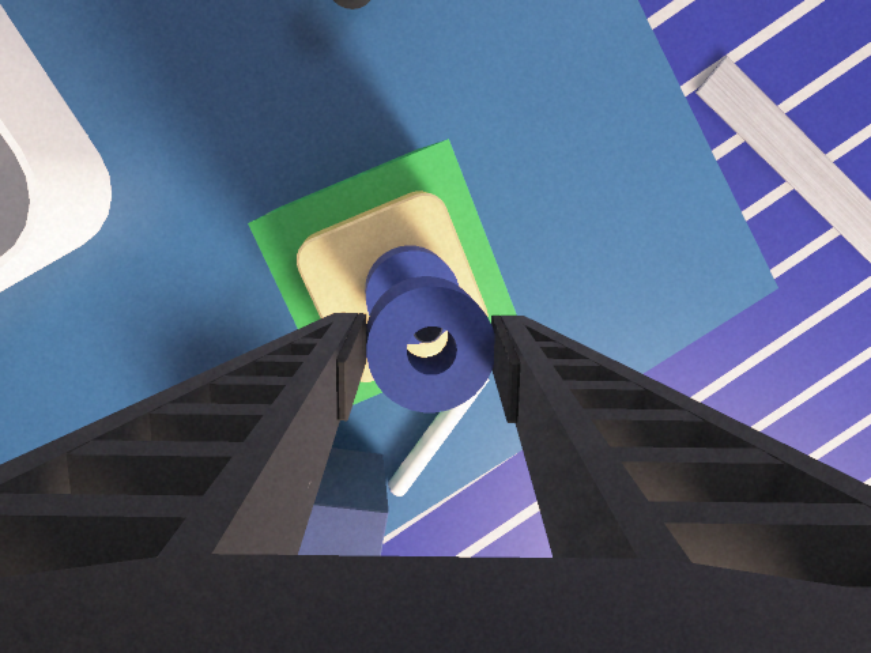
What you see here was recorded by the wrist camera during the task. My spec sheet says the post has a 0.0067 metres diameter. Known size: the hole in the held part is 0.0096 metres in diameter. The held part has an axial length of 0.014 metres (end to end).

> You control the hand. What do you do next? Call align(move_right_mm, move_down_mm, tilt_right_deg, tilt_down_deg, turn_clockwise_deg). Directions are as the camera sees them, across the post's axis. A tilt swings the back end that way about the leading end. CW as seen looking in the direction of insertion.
align(0.7, -1.0, 0, 0, 0)
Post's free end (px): x=427, y=328
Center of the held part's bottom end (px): x=425, y=334
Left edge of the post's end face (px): x=414, y=328
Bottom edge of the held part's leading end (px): x=425, y=391
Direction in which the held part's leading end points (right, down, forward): [-0.11, -0.21, 0.97]
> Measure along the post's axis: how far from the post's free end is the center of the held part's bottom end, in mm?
Unclear from nearly end-on: about 0 to 5 mm. A look from the side would settle it.
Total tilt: 0°
